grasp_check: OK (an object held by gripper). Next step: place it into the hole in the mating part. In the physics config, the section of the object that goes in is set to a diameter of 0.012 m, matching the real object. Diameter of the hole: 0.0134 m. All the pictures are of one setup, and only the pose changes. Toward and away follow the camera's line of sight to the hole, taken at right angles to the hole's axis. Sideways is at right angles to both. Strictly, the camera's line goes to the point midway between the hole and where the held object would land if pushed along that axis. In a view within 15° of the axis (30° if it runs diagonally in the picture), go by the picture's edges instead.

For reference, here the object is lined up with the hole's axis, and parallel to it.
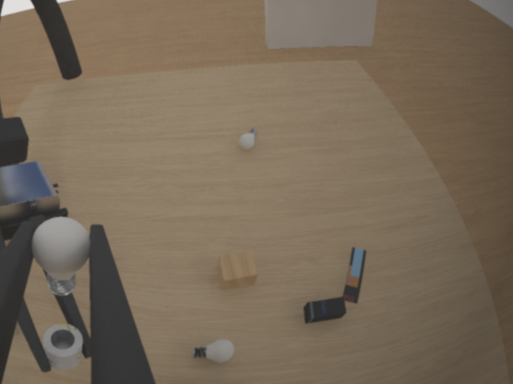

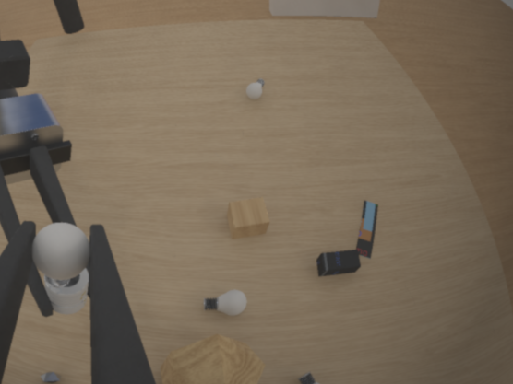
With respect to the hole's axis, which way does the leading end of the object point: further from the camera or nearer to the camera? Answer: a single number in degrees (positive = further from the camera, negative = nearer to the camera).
10
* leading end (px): [57, 276]

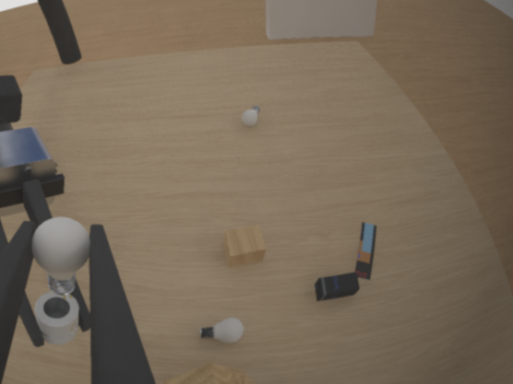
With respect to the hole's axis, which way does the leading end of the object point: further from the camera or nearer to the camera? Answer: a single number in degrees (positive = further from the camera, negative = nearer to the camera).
-1
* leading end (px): [61, 285]

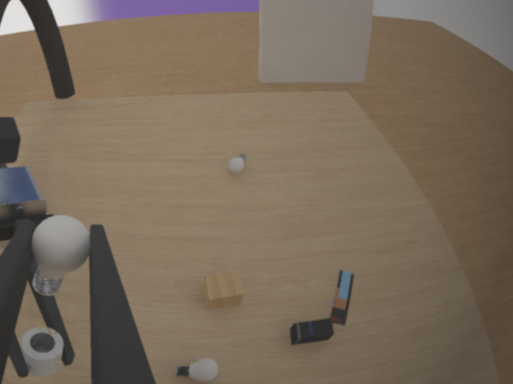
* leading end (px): [45, 285]

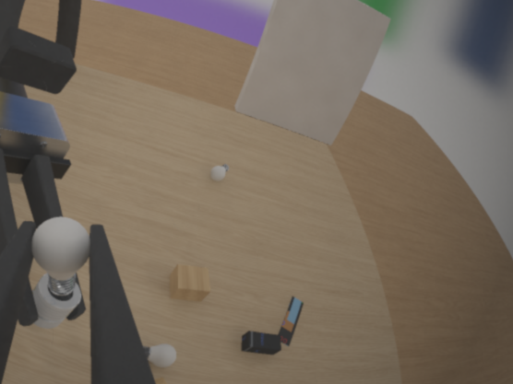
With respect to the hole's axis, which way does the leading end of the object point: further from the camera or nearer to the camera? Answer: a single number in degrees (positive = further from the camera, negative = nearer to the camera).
11
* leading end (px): [61, 285]

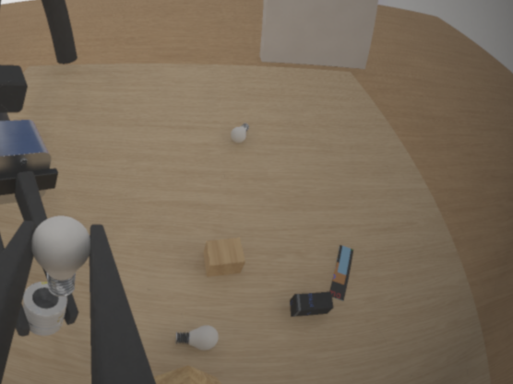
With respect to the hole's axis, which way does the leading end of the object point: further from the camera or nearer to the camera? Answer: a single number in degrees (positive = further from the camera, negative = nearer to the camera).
-3
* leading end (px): [61, 286]

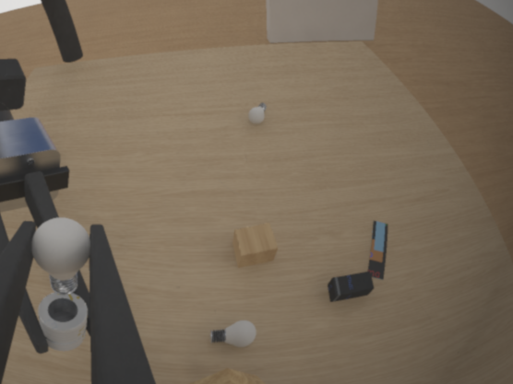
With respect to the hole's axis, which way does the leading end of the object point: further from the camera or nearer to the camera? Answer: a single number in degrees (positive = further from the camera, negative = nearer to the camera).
1
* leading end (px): [64, 284]
